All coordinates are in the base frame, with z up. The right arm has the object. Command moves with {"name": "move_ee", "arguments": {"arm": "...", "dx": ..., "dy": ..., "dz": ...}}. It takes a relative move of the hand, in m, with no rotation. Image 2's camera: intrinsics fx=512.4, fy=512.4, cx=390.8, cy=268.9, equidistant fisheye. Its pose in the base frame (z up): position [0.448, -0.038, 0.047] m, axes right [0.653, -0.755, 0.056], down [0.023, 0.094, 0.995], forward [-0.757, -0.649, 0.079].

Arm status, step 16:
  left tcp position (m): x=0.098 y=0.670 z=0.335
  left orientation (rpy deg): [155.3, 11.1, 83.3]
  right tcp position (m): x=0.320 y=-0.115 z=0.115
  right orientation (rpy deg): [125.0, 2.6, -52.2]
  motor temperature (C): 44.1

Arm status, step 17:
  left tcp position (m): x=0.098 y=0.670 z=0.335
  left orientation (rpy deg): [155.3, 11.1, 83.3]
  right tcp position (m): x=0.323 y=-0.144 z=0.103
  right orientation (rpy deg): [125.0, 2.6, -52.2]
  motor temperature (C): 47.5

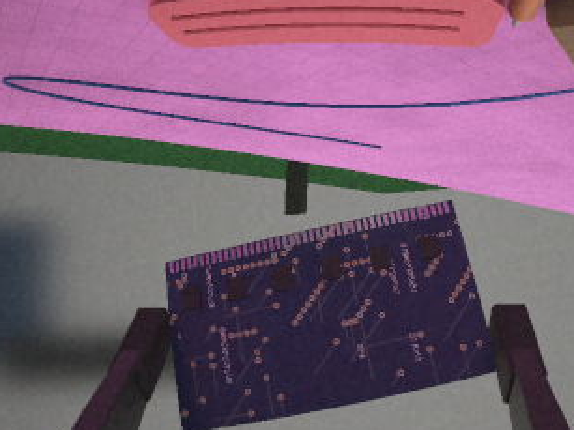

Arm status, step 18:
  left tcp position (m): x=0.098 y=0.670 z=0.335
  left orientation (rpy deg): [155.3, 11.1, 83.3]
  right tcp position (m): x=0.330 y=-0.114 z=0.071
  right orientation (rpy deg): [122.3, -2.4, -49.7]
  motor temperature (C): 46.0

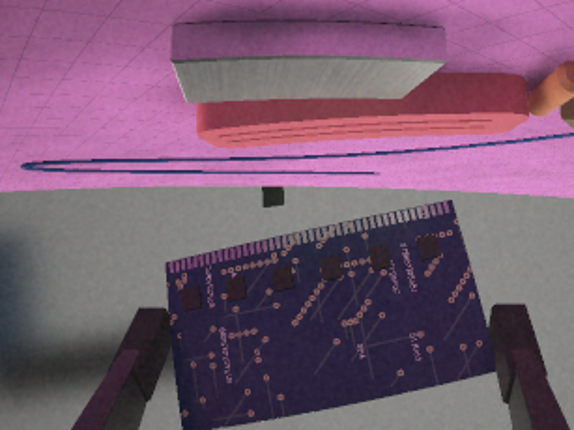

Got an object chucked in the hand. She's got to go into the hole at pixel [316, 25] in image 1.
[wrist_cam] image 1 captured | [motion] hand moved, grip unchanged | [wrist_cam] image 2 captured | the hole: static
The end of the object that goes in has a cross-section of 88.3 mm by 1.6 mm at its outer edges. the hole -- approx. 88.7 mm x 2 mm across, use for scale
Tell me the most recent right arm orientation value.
[122.3, -2.4, -49.7]

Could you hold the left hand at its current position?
{"name": "move_ee", "arguments": {"arm": "left", "dx": 0.000, "dy": 0.000, "dz": 0.000}}
